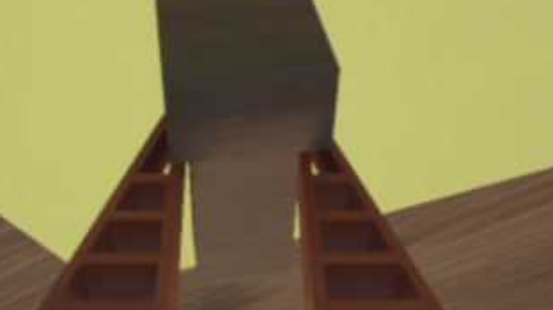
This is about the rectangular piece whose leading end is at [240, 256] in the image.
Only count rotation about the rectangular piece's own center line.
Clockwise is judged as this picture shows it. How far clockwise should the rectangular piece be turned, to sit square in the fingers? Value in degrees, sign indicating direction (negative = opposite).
8
